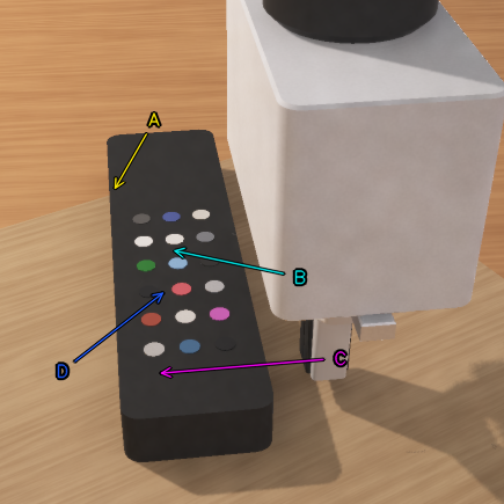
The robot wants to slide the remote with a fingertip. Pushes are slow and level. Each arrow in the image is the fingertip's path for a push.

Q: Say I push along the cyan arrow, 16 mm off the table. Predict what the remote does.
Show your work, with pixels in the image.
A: The push goes from [283, 273] to [174, 250].
In the image, it goes mostly left.
The center of mass is at [176, 265]. Projected to the push's height, it's at [175, 253].
The push's line passes through the center of mass.
Pushing left, through the center of mass, slides it with almost no turn.
Answer: It slides along with almost no turn.
